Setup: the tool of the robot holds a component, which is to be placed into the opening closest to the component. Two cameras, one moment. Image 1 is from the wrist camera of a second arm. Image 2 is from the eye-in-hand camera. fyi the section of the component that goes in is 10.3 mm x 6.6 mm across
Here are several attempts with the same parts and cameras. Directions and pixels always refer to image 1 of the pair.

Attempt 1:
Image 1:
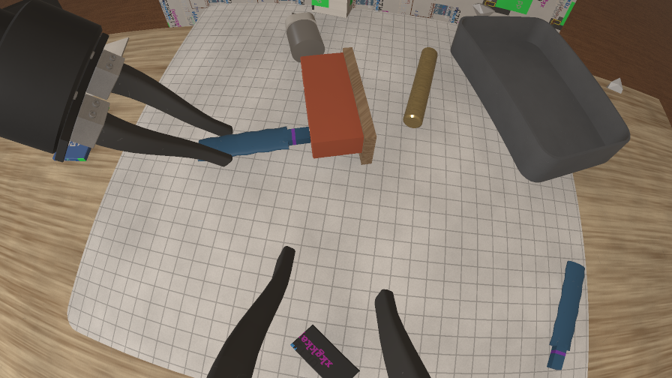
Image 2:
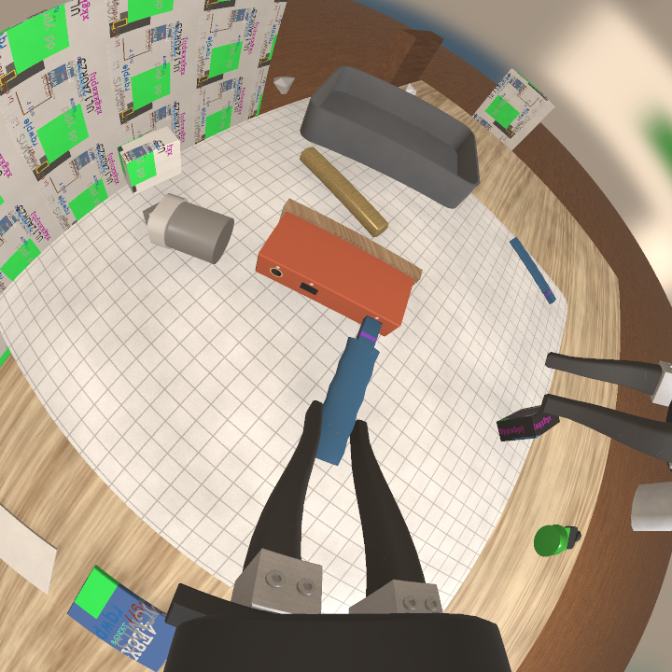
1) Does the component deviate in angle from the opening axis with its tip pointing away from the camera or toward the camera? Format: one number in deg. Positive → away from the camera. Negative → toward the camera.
0
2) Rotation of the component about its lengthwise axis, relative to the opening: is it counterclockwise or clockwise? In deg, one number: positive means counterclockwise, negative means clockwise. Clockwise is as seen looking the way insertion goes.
0
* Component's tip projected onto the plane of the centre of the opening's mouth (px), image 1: [309, 134]
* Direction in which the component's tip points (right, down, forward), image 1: [0.99, -0.13, 0.07]

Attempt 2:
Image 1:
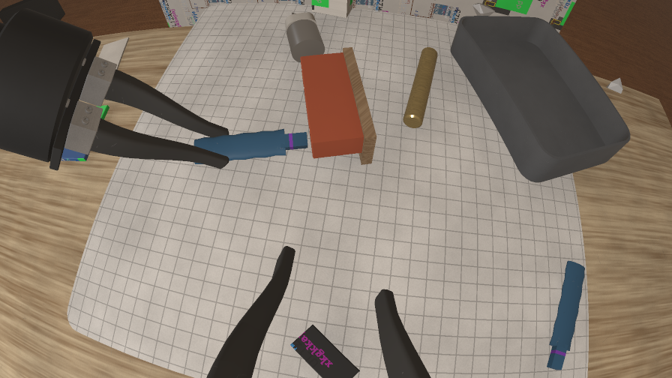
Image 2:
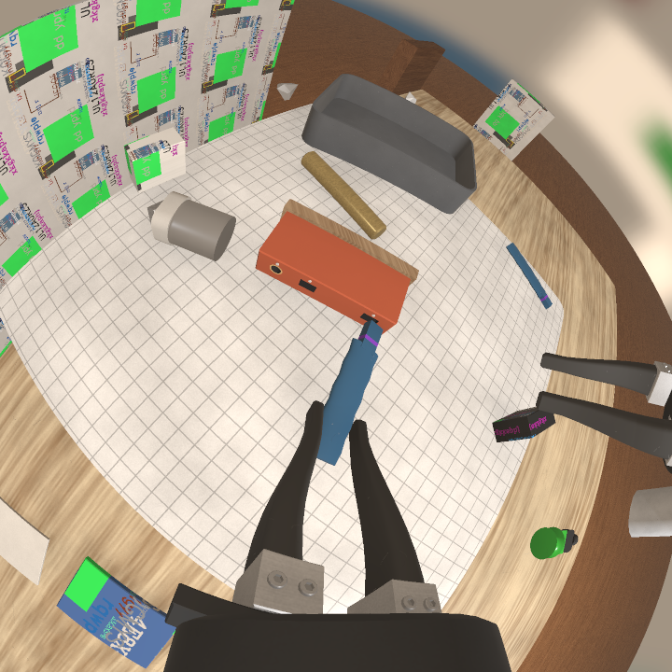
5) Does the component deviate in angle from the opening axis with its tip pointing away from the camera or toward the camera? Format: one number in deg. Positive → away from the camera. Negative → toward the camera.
1
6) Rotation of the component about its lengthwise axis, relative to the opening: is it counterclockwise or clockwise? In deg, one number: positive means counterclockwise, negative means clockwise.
-16
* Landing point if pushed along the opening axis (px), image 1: [310, 139]
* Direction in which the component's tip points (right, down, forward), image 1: [0.99, -0.09, 0.09]

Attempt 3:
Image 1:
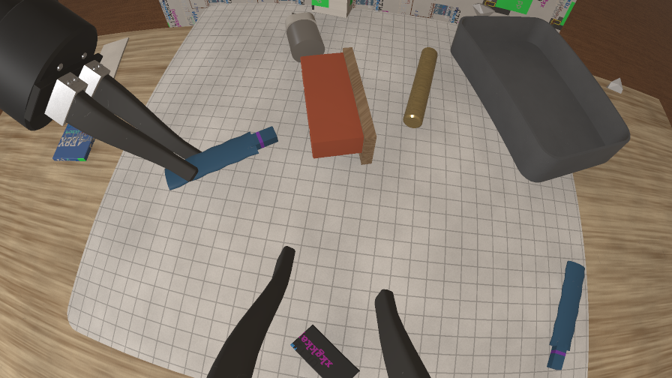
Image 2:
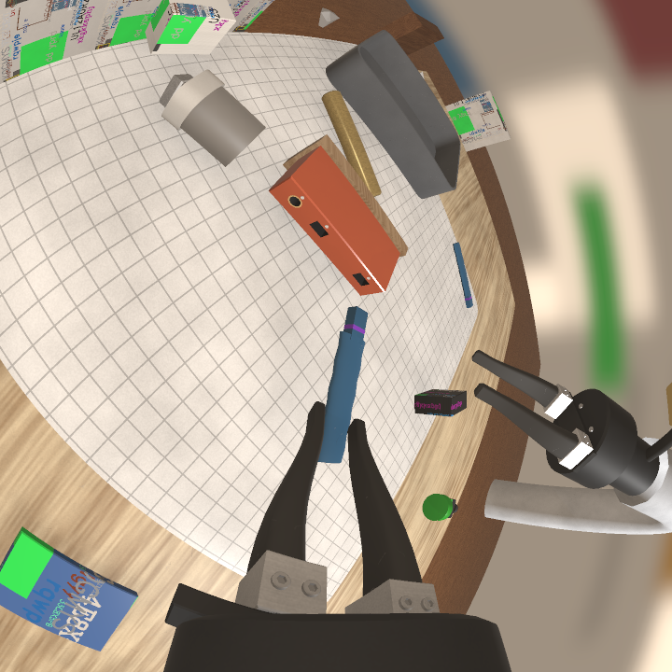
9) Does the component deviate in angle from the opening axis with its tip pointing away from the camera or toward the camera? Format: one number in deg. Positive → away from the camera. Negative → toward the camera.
10
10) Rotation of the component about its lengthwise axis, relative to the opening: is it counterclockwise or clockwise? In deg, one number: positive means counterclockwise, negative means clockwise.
0
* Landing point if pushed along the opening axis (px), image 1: [309, 129]
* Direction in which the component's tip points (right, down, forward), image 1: [0.90, -0.38, 0.19]
